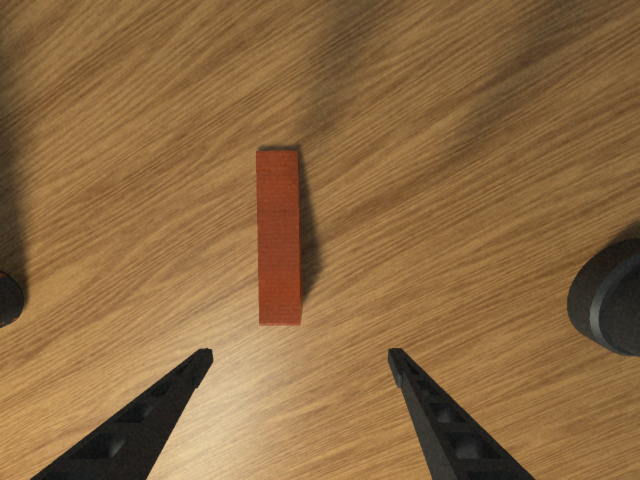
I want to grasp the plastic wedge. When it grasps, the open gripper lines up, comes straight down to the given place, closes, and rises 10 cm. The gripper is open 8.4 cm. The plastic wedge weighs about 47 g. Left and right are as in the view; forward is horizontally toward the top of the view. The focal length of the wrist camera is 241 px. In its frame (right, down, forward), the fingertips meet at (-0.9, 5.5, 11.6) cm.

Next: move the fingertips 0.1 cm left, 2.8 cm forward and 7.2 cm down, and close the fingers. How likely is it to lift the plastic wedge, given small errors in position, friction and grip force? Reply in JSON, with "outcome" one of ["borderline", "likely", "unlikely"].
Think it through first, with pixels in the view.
Open fingertips: (249, 254) and (362, 253)
Their height above the table: 0.5 cm
Way in: clear.
The fingers overlap it by 1.4 cm from their tips.
Width at the pads: 2.8 cm
Once gripped, the pads press on it head-on.
Weight: about 47 g
Center of mass: (280, 258), 0.2 cm horizontally from the middle of where it's gripped
The pads can hold that.
Answer: {"outcome": "likely"}
